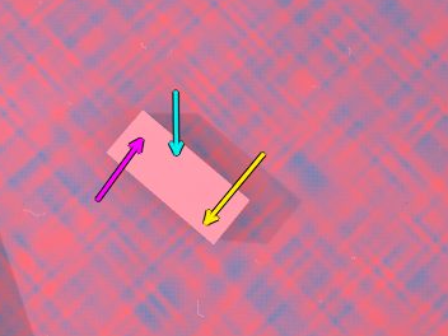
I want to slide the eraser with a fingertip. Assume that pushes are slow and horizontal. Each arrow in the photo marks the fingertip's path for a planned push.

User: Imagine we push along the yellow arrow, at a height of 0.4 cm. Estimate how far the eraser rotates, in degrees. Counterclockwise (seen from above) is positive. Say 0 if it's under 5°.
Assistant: -36
